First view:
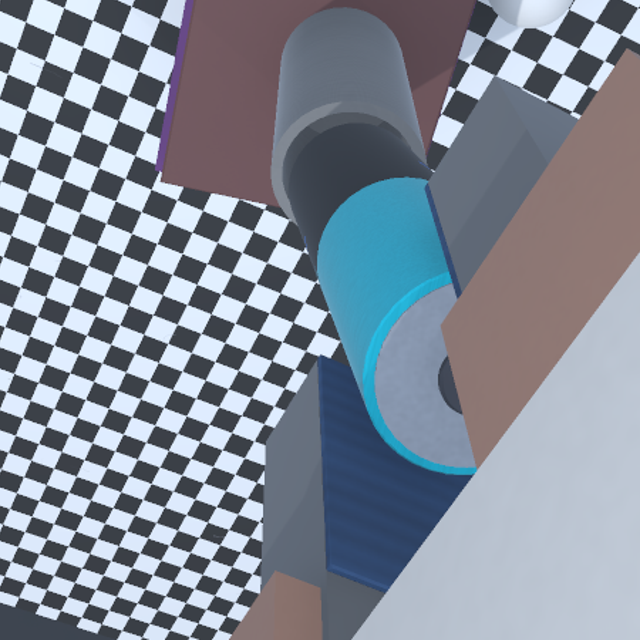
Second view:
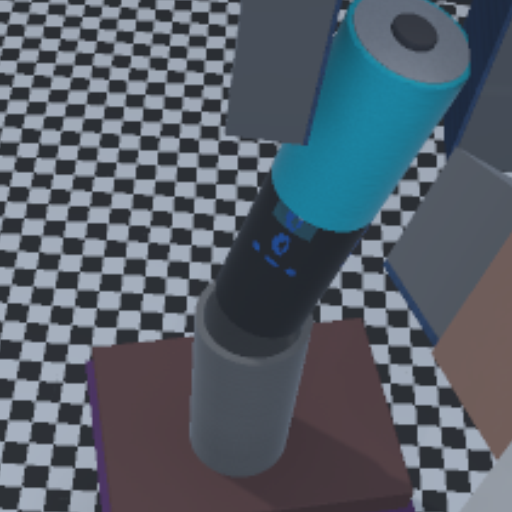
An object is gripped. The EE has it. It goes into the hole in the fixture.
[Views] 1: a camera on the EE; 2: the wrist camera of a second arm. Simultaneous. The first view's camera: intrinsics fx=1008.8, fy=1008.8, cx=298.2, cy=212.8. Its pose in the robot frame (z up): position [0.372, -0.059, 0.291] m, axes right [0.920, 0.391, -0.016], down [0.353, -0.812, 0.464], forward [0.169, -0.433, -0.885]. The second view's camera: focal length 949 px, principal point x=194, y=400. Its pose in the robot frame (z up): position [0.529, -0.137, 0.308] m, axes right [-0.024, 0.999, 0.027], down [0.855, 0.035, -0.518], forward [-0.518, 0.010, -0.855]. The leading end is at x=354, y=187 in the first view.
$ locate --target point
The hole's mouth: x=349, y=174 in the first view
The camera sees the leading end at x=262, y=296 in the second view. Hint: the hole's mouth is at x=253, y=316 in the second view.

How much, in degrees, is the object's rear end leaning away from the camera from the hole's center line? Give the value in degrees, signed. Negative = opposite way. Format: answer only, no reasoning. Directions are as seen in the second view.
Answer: 0
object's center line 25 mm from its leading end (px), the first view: x=383, y=233
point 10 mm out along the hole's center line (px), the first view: x=350, y=202
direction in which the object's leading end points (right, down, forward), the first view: [-0.11, -0.27, 0.96]
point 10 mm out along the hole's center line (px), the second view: x=257, y=287
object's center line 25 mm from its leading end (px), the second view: x=304, y=223
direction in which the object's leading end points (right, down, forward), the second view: [-0.26, 0.47, 0.85]
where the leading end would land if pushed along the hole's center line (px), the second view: x=259, y=316
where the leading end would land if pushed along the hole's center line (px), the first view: x=352, y=168
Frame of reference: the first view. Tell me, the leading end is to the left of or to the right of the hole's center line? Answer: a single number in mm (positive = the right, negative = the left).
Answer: 0.7
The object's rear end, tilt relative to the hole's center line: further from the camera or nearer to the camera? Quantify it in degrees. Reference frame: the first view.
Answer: nearer, 11°
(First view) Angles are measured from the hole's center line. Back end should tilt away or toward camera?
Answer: away
